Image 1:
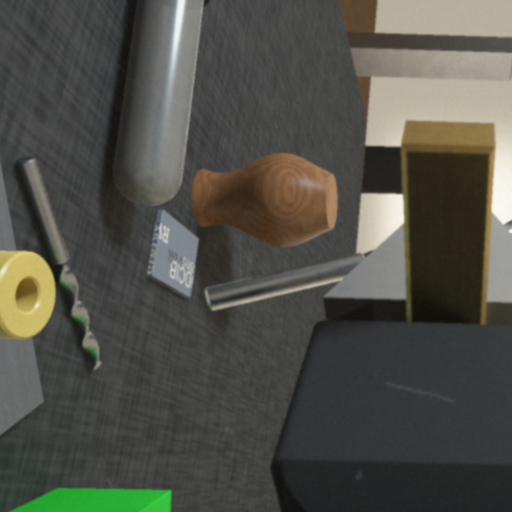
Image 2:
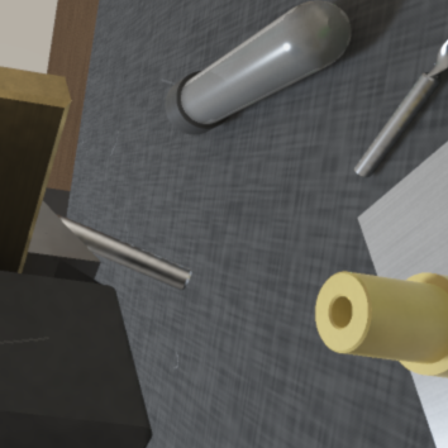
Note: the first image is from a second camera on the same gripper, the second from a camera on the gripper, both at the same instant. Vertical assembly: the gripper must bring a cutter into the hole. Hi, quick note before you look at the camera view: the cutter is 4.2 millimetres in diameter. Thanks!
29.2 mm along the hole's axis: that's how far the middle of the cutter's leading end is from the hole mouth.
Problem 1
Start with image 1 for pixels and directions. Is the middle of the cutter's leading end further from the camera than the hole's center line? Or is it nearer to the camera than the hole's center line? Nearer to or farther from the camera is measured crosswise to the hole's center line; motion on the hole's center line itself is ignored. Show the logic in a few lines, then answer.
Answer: Image 1: leading end at (206, 299), hole at (28, 295)
Image 2: leading end at (187, 280), hole at (340, 311)
Let g be the gap along the axis, d the offset away from image 1's camera, and s the offset downward in image 1
s ≈ 0.0 mm
In image 1 it looks 25.2 mm out along the axis: 0.83 g + 0.56 d = 25.2
In image 2 it looks -1.7 mm across the axis (down is positive): -0.98 d - 0.18 s = -1.7
Solving: g = 29.2 mm, d = 1.7 mm
Answer: Further
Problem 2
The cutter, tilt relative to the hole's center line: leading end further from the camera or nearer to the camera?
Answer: Nearer
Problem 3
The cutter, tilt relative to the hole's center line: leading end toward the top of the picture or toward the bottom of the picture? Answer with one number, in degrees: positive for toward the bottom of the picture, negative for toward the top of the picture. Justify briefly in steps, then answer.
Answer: Leading end at (206, 299)
20 mm back along its center line: (321, 273)
If it were straight, that would be at (323, 302)
The difference has a component of 30.3 px toward the top of the picture
At about 5.59 px/mm, that's 30.3 / 5.59 = 5.4 mm
Its back end leans asin(5.4 / 20) = 16° that way, so its leading end points toward the bottom of the picture
Answer: 16
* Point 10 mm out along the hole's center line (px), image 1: (88, 296)
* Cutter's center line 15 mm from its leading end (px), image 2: (109, 247)
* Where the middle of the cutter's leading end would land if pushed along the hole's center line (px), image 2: (339, 302)
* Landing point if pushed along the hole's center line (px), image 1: (35, 295)
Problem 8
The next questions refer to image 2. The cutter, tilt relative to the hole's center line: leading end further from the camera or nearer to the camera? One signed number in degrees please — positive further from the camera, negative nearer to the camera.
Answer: -20
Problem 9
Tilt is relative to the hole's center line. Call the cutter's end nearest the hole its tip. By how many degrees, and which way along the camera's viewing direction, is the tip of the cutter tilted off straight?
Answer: 20° toward the camera
